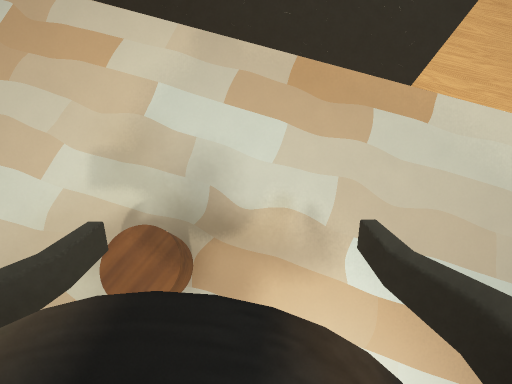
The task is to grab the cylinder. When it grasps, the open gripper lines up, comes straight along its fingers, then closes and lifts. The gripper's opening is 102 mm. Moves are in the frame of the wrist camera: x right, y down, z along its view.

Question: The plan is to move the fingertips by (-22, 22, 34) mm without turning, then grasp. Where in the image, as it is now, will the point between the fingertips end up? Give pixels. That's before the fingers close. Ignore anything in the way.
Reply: (194, 268)

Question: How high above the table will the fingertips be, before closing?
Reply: 23 mm

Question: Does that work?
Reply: Yes
